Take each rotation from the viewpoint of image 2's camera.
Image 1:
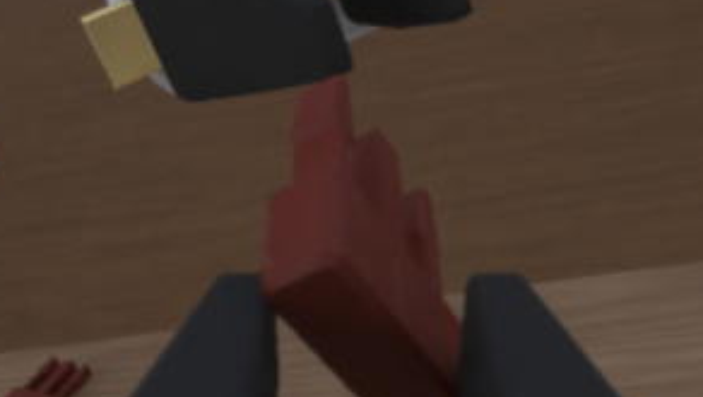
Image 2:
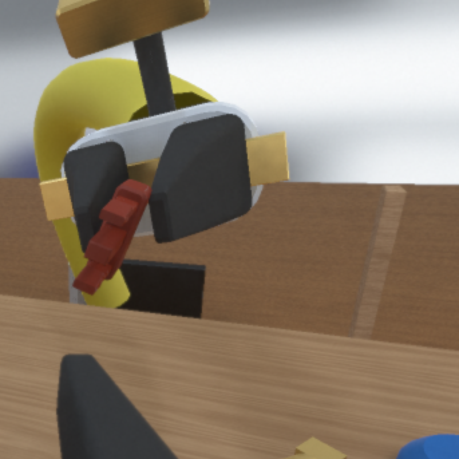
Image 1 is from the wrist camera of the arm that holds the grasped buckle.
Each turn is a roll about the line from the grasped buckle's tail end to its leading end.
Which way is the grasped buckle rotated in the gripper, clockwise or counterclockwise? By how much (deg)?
31.5° clockwise

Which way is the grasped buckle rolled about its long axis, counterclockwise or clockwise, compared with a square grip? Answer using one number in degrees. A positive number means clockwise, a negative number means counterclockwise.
31.5
